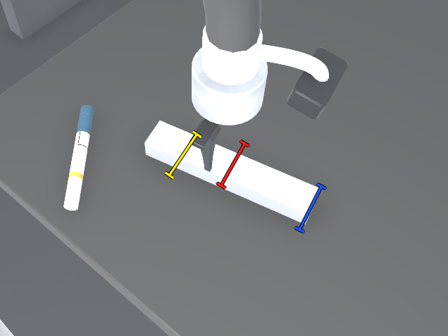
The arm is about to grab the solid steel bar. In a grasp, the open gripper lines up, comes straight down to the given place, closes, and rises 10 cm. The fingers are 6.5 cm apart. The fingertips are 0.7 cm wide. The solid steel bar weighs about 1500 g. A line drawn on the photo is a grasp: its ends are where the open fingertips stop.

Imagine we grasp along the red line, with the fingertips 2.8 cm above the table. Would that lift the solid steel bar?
No.
